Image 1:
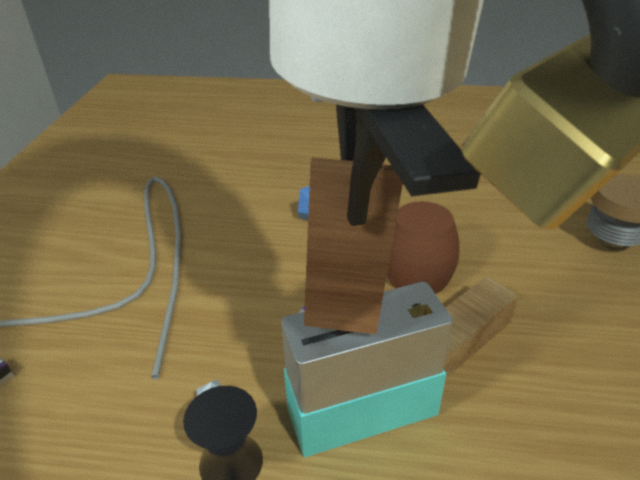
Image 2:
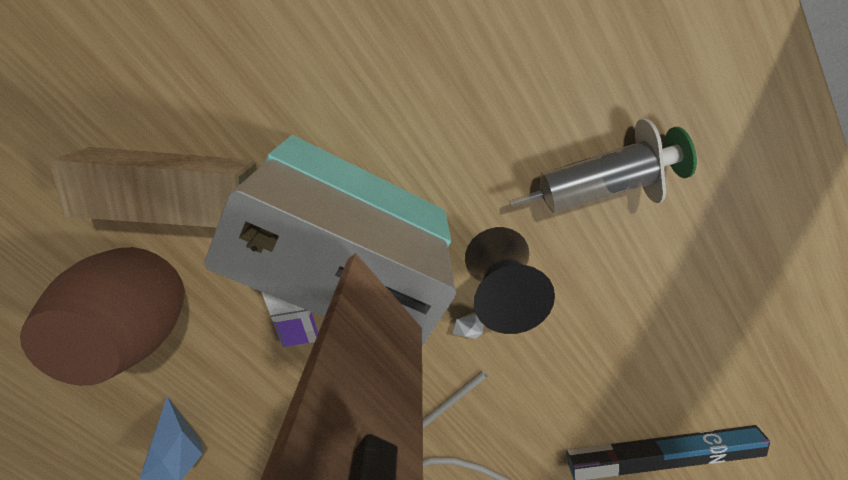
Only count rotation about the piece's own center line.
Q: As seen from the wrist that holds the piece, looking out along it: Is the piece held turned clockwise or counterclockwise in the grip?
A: clockwise
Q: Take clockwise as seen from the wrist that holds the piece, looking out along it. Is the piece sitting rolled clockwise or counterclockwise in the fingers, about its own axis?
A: clockwise
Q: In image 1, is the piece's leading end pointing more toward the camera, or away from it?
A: away
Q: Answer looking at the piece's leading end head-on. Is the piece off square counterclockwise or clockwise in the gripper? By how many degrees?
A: 21° counterclockwise
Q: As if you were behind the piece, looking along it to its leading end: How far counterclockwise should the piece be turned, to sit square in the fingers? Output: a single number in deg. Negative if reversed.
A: 21
